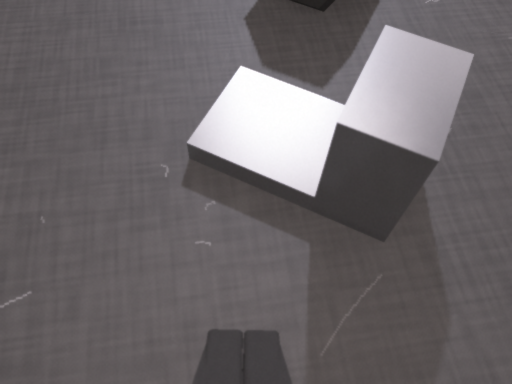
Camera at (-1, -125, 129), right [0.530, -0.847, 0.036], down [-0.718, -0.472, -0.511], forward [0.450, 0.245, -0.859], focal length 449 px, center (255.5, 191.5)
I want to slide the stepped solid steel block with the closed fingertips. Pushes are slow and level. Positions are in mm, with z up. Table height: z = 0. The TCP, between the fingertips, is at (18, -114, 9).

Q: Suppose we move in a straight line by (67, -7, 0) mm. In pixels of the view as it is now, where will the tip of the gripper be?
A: (375, 185)

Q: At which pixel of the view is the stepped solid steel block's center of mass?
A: (351, 137)

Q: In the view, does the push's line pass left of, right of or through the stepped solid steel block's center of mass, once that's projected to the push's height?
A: Right of it

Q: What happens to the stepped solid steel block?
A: It slides, and turns counterclockwise by about 25° (seen from above).

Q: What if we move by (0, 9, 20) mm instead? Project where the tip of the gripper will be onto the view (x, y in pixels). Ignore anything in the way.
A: (210, 321)

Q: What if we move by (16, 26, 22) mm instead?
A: (190, 223)
